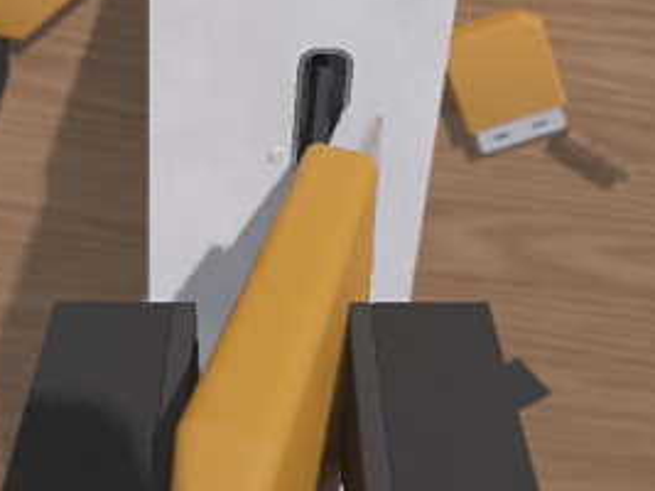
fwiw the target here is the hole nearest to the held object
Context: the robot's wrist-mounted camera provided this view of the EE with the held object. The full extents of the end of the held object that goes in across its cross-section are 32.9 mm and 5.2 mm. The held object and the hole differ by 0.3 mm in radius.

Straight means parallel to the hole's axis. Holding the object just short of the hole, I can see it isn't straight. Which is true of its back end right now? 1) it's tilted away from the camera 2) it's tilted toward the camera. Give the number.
2
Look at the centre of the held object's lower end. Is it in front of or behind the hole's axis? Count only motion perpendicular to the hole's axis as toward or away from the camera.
behind
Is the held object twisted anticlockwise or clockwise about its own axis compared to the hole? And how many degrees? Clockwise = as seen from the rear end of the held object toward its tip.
3° anticlockwise
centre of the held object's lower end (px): [357, 213]
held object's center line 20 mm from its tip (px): [316, 335]
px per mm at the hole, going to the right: 7.0
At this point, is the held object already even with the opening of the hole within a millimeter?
no
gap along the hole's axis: 11.7 mm
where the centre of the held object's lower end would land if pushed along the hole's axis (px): [347, 154]
